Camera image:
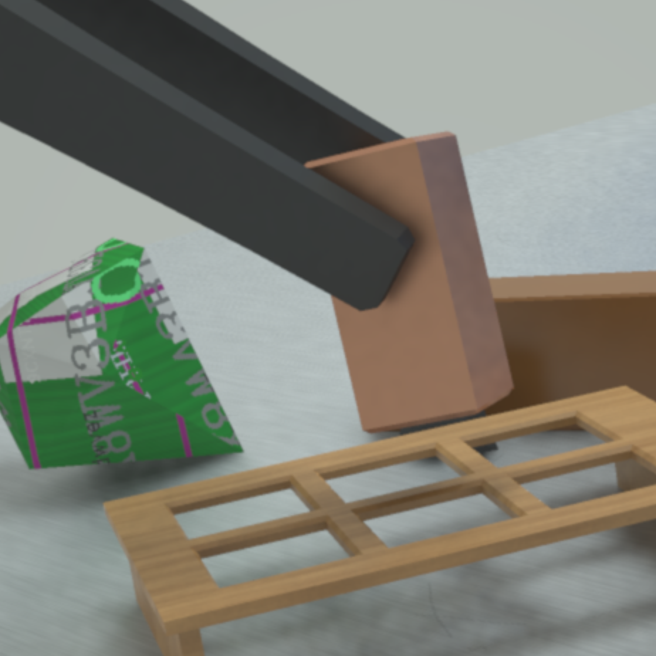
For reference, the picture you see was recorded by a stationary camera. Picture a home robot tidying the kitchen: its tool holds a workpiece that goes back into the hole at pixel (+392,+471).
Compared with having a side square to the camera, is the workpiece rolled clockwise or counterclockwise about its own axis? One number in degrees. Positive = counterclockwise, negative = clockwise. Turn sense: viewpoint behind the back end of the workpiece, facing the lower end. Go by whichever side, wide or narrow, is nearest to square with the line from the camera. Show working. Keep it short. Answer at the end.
Across its lower end, its midline runs from [389, 423] to [492, 404]
Square to the camera, that would run from [386, 426] to [494, 401]
So it's rolled about 21° clockwise
Final answer: -21

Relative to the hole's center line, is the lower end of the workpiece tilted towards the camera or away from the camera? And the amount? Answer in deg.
towards, 9°

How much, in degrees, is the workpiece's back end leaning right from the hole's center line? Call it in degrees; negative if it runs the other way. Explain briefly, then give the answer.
Lower end at [440, 413]
30 mm back along its center line: [395, 219]
If it were straight, that would be at [410, 219]
The difference has a component of 15.0 px left
At about 6.75 px/mm, that's 15.0 / 6.75 = 2.2 mm
Its back end leans asin(2.2 / 30) = 4° that way, so its lower end points right
Final answer: -4

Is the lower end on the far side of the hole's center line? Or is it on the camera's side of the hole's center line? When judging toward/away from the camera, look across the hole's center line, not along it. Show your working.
Lower end at [440, 413], hole at [392, 471]
Gap along the axis ≈ 13.1 mm
Pushed straight in, it lands at [453, 495]
Its miss has a component of 33.3 px towards the camera
Scale that way ≈ 1.89 px/mm
Offset = 33.3 / 1.89 = 17.6 mm
Final answer: camera's side

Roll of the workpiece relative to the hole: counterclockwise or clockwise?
clockwise
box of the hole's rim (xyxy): [317, 443, 470, 501]
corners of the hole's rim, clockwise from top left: [317, 470], [433, 443], [470, 473], [347, 501]
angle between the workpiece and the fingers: 48°
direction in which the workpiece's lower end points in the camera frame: [0.23, 0.97, 0.09]
